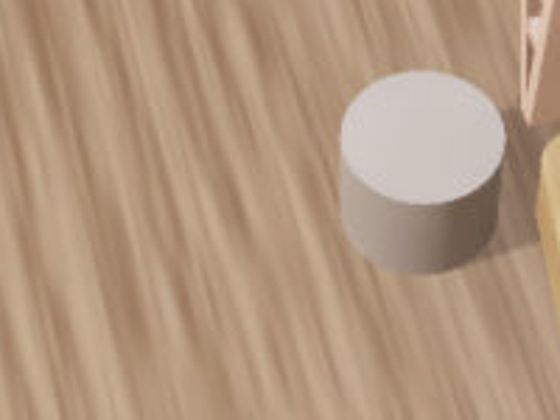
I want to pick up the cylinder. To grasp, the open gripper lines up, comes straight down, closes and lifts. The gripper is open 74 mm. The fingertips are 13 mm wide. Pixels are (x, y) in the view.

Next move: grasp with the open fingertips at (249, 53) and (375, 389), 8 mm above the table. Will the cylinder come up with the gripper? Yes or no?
No
